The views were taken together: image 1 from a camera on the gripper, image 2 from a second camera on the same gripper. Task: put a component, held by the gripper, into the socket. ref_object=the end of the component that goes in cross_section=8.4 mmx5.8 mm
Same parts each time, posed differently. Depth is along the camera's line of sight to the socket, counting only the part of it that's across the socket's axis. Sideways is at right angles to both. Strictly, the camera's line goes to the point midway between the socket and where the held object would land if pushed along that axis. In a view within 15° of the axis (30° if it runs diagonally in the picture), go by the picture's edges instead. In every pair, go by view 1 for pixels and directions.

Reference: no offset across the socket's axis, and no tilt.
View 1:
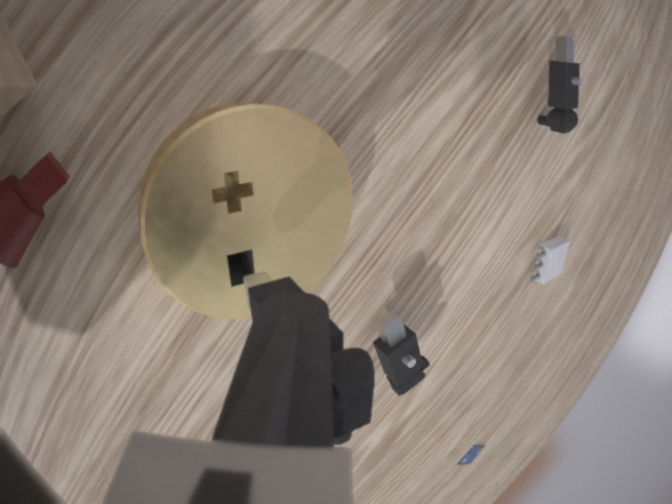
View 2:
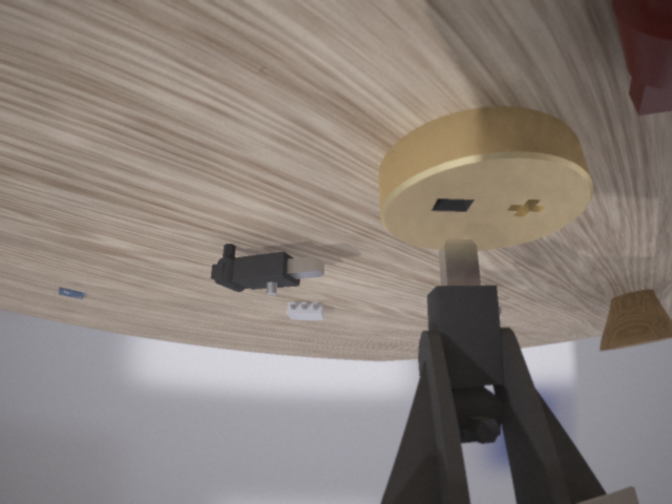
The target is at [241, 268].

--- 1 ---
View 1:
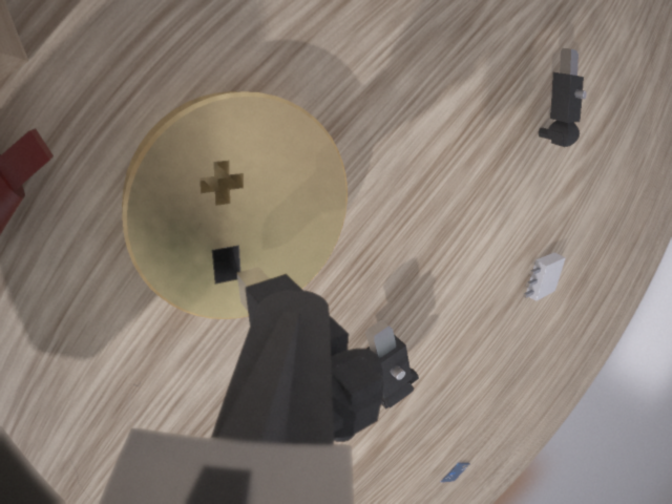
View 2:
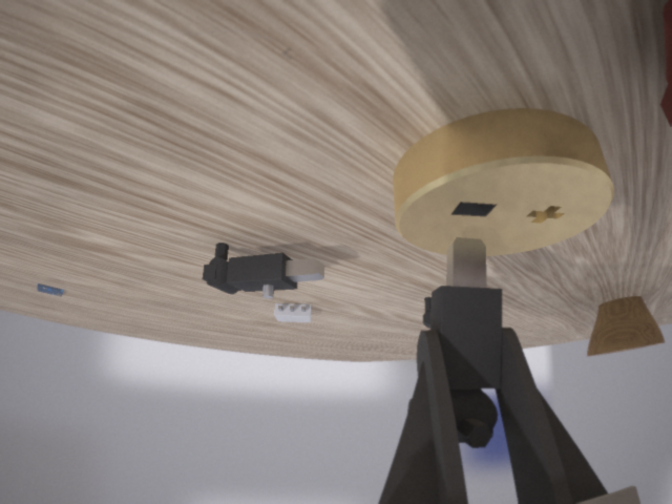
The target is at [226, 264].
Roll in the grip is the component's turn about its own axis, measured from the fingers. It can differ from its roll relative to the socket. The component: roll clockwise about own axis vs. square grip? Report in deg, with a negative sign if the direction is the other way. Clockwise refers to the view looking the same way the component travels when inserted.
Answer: 0
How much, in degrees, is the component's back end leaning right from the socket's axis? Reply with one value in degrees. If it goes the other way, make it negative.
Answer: 3
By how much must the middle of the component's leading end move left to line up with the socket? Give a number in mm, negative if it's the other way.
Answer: 1.8
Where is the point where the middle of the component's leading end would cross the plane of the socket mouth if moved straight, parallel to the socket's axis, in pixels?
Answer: [238, 269]

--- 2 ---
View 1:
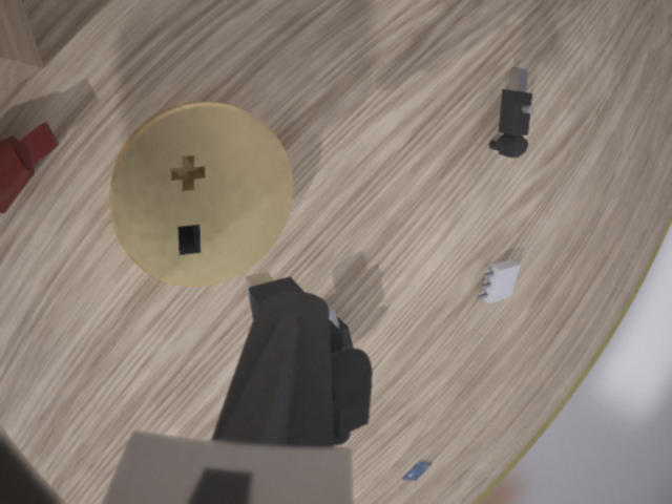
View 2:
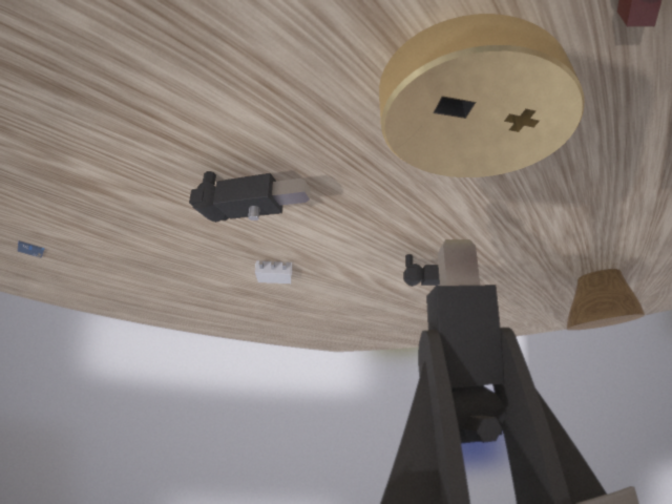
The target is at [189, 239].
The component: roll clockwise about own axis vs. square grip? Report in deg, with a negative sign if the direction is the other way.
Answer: 0
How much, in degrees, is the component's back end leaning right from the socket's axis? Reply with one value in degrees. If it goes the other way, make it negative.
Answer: -1
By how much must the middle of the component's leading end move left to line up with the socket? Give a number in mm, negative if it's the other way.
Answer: 10.5
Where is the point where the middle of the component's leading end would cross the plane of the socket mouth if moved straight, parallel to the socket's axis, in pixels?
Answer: [220, 237]

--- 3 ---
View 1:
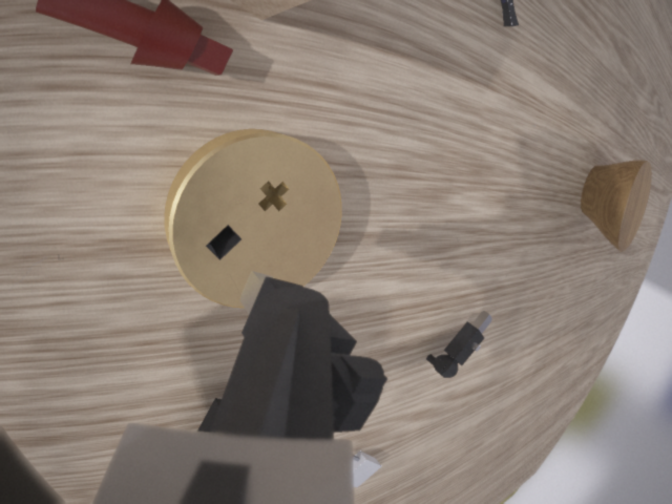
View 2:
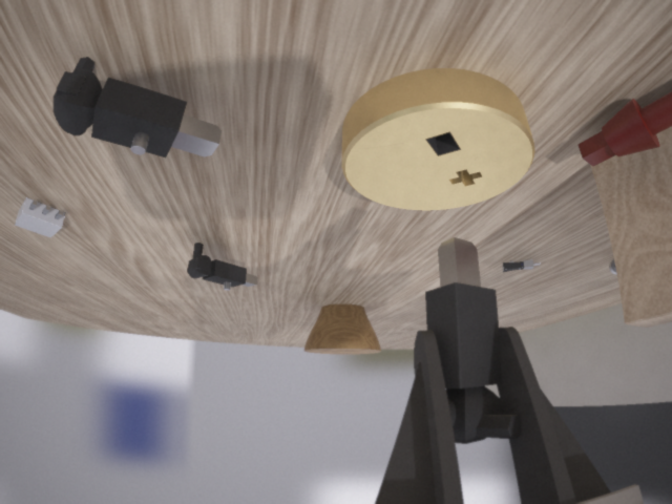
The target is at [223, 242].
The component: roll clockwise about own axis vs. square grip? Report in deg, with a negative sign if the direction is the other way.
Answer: 30
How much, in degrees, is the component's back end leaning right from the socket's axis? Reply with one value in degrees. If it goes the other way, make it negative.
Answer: 0
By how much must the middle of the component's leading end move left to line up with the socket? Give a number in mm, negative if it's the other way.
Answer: -0.2
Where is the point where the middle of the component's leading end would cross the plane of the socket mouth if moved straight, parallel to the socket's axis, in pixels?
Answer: [223, 242]

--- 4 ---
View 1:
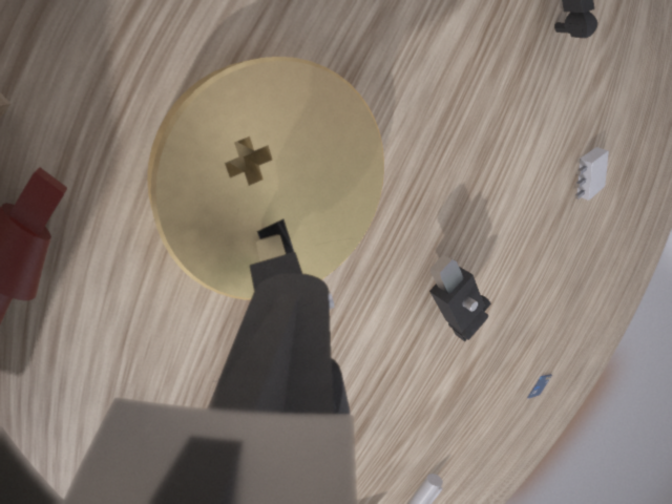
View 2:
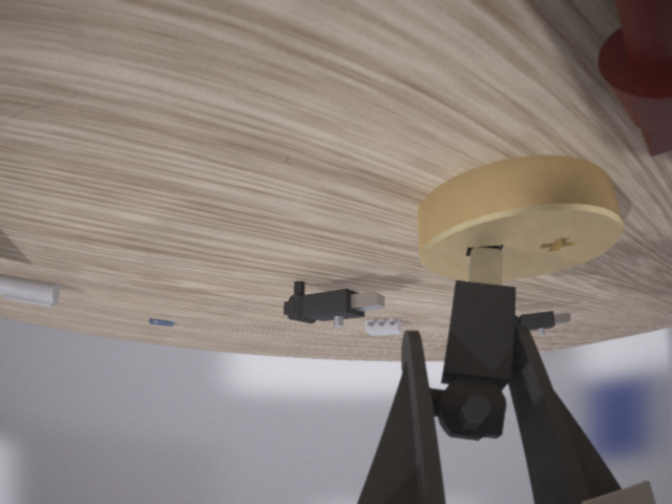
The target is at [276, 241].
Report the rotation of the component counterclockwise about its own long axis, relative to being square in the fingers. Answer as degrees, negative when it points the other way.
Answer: 11
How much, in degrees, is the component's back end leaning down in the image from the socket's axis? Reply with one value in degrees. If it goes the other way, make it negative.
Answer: 19
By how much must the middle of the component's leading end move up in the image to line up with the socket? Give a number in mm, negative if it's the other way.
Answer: 1.9
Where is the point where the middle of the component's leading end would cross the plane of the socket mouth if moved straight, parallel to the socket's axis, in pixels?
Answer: [268, 245]
